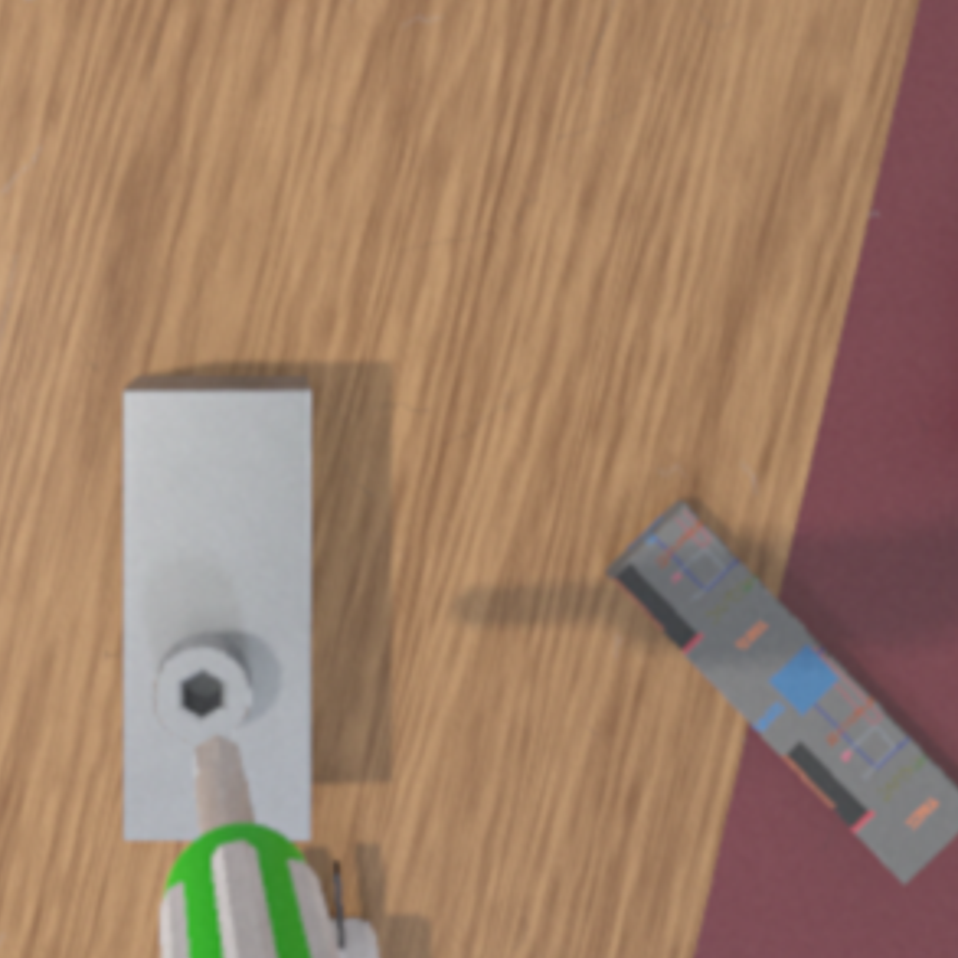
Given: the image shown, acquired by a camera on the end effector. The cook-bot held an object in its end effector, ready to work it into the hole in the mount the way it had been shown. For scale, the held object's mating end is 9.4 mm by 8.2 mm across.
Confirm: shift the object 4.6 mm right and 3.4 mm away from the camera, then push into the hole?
Not yet. That move goes the wrong way. Tilt the object's rear end 8° left, pivoting on its tip. Shift the object 4.6 mm left and 3.4 mm away from the camera. Then push it straight in.
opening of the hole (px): (201, 696)
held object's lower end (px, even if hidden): (216, 757)
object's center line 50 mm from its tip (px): (244, 930)
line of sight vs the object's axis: 27°
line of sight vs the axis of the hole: 23°
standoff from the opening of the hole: 33.7 mm
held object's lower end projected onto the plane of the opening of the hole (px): (225, 684)
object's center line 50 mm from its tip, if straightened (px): (197, 922)
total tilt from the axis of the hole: 8°
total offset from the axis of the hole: 5.7 mm
